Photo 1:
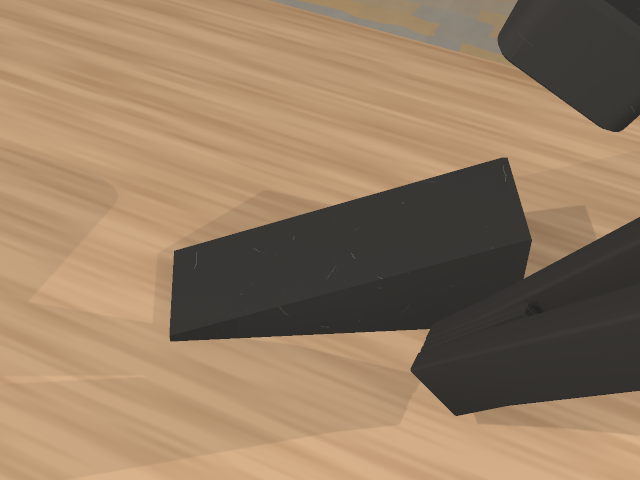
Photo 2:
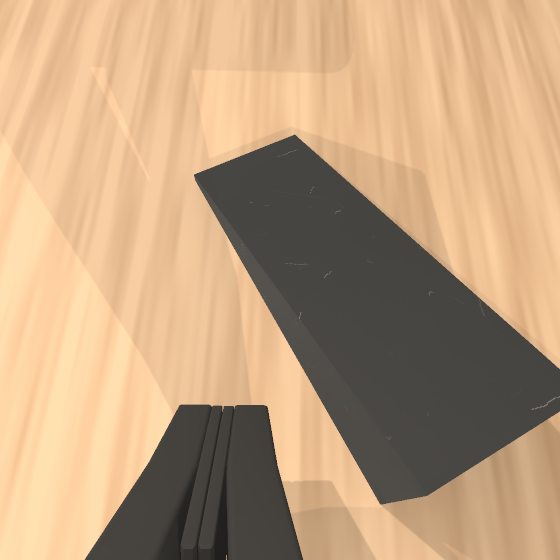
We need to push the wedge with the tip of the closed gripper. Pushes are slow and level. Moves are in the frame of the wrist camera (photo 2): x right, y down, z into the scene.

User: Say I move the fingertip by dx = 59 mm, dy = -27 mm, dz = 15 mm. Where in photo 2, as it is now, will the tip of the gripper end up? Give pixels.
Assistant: [452, 323]

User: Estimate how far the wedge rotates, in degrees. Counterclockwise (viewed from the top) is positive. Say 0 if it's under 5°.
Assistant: 38

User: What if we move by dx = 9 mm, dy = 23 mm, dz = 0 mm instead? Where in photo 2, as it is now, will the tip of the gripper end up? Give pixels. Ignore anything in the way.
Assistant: [261, 546]

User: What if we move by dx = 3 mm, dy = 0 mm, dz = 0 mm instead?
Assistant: [237, 446]
